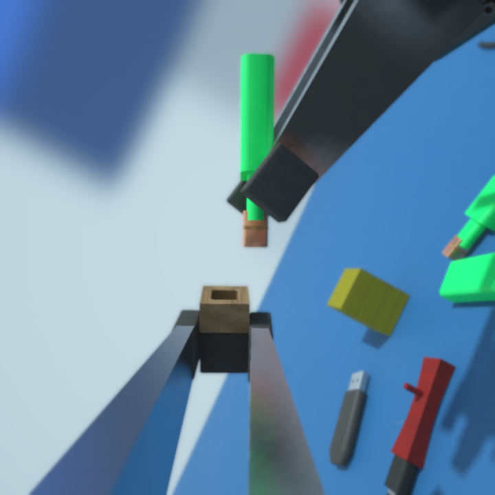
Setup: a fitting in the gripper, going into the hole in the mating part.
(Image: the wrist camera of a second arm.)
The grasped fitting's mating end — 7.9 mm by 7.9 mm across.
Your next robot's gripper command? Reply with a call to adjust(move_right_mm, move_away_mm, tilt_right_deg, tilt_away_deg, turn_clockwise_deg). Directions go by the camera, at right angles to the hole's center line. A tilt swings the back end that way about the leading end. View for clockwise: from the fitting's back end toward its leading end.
adjust(-9.3, -6.6, 1, -14, -1)
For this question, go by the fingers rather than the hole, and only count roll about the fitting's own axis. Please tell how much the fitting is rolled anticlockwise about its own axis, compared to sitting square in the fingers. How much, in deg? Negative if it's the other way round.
-11
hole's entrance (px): [225, 294]
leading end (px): [255, 247]
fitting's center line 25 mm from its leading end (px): [255, 170]
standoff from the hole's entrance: 13.8 mm
